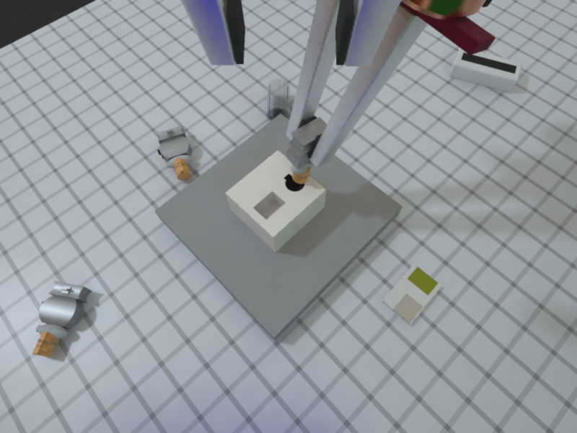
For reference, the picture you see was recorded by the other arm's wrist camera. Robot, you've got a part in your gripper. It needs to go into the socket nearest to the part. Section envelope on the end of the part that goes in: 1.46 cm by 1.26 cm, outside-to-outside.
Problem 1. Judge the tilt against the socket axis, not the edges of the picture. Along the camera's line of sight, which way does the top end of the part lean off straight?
Away from the camera
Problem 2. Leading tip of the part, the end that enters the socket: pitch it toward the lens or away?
Away
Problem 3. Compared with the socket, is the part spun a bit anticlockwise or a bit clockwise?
clockwise
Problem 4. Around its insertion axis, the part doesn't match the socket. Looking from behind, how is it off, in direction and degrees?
Clockwise by 6°
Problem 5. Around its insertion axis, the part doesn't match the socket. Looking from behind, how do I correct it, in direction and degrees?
Counter-clockwise by 6°
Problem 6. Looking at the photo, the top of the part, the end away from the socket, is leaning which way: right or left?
right
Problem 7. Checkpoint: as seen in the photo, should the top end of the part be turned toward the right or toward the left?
left
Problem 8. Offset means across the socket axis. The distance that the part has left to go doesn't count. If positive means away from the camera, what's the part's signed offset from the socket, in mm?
+4.4 mm
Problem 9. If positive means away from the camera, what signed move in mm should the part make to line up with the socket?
-4.4 mm
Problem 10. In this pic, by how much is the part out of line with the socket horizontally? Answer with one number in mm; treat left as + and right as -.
-4.0 mm
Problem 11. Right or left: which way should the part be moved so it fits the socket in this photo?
left
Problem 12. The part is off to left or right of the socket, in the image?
Right
